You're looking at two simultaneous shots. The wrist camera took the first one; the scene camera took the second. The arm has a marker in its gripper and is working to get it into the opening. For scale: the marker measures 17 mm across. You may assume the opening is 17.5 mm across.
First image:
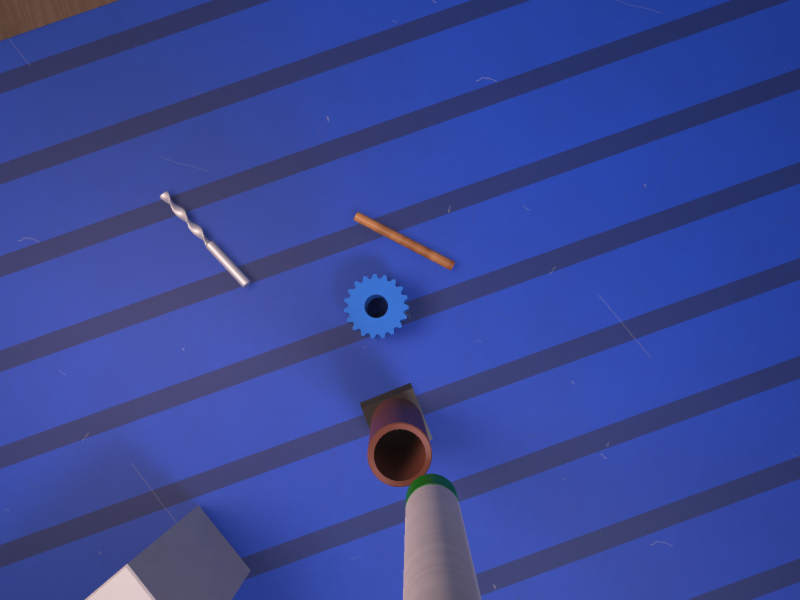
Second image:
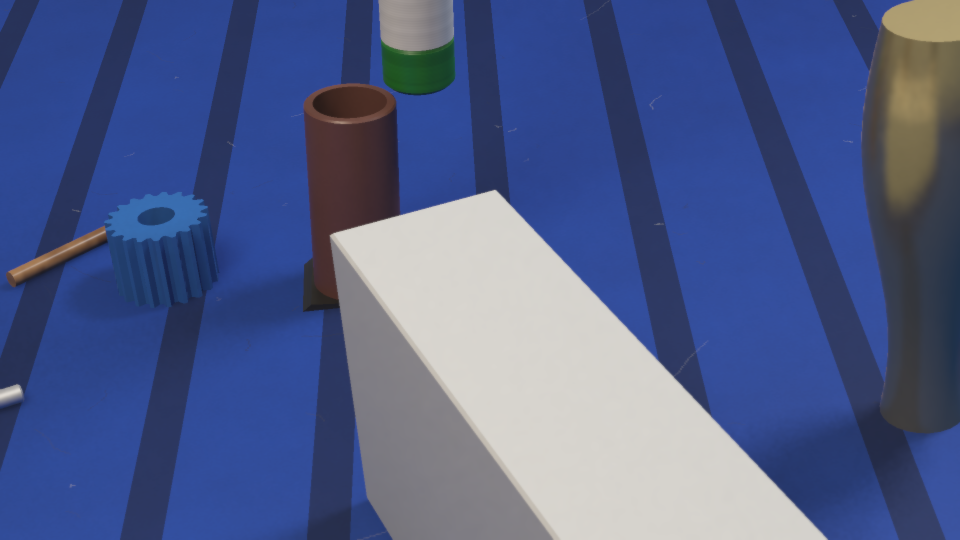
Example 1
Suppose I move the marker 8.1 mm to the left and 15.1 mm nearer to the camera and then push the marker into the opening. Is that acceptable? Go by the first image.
No. Tilt the marker's rear end 2° to the right, pivoting on its leading end. Then make that move, and guide it straight in.
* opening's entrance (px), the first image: (399, 455)
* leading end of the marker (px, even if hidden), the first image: (431, 498)
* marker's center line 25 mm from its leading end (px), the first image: (434, 528)
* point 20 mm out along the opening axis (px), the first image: (401, 473)
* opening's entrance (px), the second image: (349, 102)
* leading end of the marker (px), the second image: (419, 80)
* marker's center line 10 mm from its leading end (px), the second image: (417, 42)
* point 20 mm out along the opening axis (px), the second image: (346, 22)
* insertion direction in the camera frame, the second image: [0.01, 0.87, 0.50]
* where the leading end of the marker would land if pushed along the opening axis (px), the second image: (419, 91)
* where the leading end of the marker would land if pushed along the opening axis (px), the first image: (430, 495)
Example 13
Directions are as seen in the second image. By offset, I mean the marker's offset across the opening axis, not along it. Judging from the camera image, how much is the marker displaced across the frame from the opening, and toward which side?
16.5 mm toward the right
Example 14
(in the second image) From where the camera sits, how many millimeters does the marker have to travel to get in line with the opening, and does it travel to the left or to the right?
16.5 mm, to the left
